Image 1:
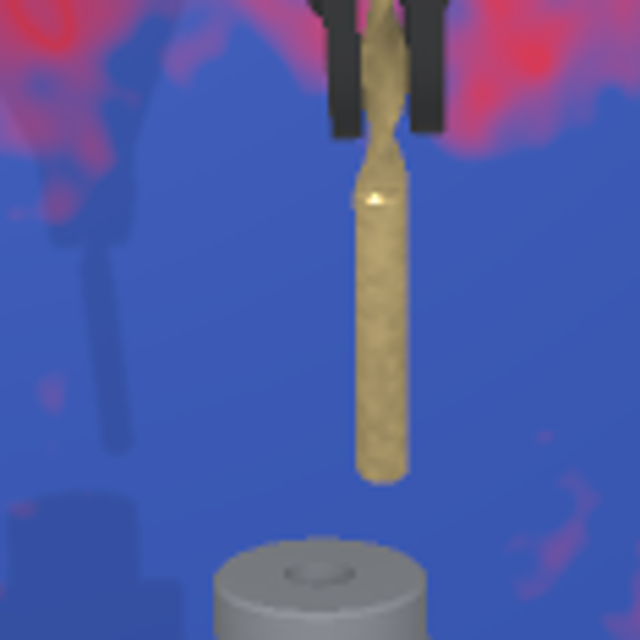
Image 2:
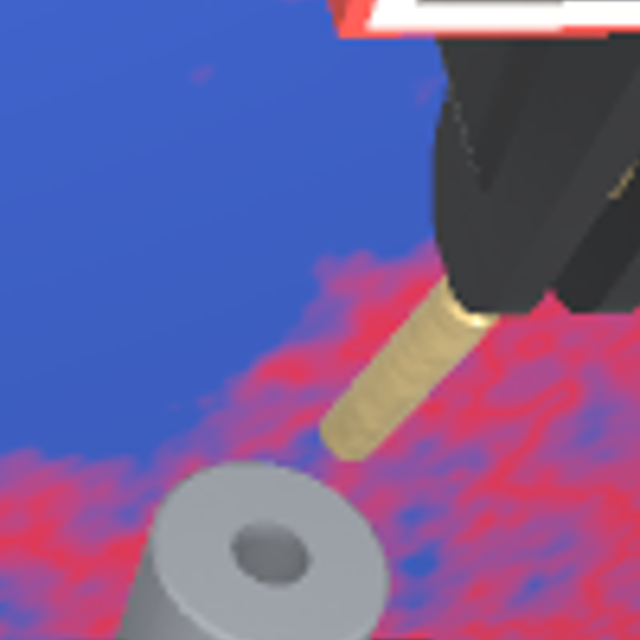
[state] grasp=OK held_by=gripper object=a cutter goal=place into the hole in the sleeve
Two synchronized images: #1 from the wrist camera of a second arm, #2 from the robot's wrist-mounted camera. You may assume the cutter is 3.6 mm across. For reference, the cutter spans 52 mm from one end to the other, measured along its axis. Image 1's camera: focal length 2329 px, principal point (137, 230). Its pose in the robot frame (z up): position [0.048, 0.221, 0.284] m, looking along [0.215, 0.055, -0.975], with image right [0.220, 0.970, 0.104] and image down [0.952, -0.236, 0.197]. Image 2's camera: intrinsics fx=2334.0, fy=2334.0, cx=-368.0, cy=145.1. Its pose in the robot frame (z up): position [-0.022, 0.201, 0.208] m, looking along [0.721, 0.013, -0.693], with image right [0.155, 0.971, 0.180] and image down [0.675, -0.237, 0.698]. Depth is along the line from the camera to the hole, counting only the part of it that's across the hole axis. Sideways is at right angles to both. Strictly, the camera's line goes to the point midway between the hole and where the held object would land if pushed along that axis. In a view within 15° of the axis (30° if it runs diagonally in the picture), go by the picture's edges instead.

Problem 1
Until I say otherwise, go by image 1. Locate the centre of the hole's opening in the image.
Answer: (319, 573)
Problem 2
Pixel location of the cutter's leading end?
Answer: (382, 471)
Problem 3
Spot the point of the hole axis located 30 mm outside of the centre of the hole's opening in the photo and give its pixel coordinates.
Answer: (311, 150)
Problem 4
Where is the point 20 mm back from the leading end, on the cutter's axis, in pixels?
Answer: (381, 228)
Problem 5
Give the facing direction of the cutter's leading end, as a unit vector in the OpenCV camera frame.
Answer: [0.06, 0.86, 0.50]
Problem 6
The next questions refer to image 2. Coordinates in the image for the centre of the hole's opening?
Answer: (270, 553)
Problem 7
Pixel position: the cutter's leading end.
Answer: (347, 435)
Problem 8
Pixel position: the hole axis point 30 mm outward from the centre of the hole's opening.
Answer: (394, 236)
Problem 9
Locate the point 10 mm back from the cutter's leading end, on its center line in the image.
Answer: (398, 379)
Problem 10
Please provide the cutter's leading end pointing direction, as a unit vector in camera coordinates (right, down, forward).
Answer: [-0.03, 0.45, 0.89]
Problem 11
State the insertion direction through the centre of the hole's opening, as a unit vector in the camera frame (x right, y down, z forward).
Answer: [-0.03, 0.70, 0.71]
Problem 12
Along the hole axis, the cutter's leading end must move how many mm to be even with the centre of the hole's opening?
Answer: 6 mm
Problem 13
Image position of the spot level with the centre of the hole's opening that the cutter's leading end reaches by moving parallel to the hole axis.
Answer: (325, 489)
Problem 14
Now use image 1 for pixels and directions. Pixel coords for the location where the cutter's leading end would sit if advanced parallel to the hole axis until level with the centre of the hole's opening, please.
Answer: (383, 547)
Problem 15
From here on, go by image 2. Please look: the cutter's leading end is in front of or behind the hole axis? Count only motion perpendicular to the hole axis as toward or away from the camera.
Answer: behind
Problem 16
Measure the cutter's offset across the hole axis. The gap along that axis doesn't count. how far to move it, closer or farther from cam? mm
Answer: closer, 7 mm
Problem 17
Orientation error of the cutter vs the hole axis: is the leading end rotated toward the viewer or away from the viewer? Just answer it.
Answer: away
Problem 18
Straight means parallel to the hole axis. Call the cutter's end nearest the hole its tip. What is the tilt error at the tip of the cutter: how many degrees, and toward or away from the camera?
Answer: 16° away from the camera
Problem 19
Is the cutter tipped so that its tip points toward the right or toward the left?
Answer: Its tip points toward the left.
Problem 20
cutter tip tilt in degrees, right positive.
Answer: -8
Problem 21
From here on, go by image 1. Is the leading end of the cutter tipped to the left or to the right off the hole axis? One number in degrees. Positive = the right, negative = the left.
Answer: 0
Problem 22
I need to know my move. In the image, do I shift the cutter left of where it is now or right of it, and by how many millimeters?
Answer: Left of it, 5 mm
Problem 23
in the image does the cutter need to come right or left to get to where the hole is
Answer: left
